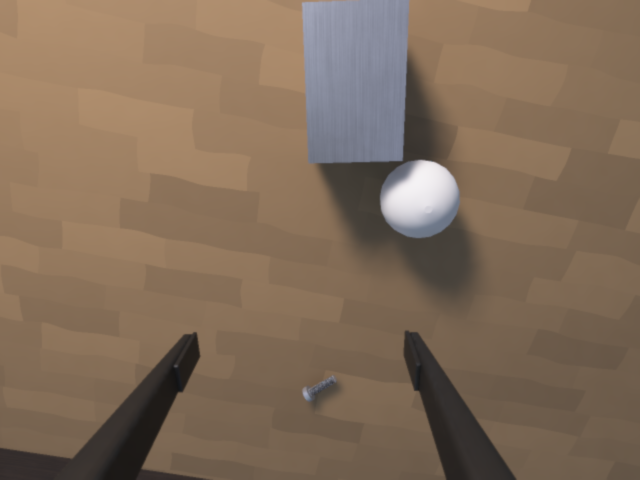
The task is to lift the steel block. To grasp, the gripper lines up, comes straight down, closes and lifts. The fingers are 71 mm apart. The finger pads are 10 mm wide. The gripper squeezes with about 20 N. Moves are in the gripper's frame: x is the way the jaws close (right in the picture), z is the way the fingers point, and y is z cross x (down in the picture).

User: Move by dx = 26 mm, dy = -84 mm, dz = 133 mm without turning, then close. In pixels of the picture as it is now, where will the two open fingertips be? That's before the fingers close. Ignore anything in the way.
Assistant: (294, 93) and (413, 90)

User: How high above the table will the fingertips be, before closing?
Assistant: 3 mm

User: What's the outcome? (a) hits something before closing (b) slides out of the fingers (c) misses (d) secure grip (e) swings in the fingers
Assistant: d
